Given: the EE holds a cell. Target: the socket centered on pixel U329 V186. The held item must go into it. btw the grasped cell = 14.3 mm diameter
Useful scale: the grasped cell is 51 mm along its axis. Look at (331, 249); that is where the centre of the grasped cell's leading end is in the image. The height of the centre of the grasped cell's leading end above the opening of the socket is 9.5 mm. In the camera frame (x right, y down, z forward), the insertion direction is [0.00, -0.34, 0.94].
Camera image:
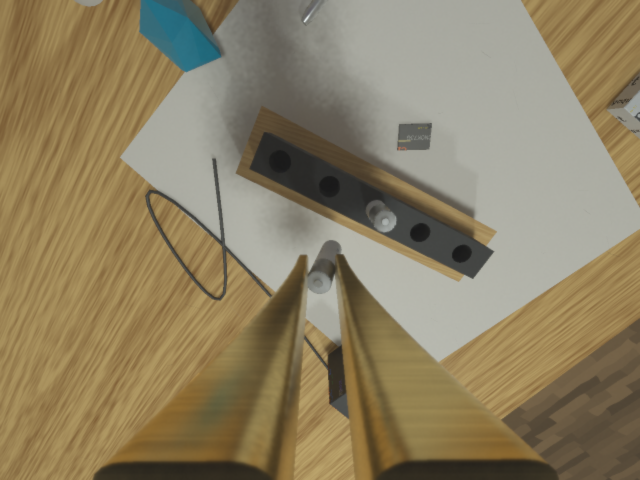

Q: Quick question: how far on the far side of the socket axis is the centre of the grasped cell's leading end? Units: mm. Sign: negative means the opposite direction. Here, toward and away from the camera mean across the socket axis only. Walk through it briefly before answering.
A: Tip at (331, 249), socket at (329, 186)
Gap along the axis ≈ 9.5 mm
Pushed straight in, it lands at (331, 244)
Its miss has a component of 57.3 px away from the camera
Scale that way ≈ 1.34 px/mm
Offset = 57.3 / 1.34 = 42.8 mm
Answer: 42.8
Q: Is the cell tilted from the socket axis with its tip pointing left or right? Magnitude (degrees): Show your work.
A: Tip at (331, 249)
50 mm back along its center line: (318, 282)
If it were straight, that would be at (335, 283)
The difference has a component of 16.9 px left
At about 1.83 px/mm, that's 16.9 / 1.83 = 9.2 mm
Its back end leans asin(9.2 / 50) = 11° that way, so its tip points right
Answer: right, 11 degrees
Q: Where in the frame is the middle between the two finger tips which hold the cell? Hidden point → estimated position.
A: (321, 266)
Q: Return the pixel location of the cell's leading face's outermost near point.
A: (330, 239)
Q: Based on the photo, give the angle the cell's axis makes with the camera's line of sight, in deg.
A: 23 degrees
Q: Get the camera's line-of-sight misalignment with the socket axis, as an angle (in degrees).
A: 9 degrees
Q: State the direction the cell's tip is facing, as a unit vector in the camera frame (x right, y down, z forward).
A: [0.19, -0.34, 0.92]
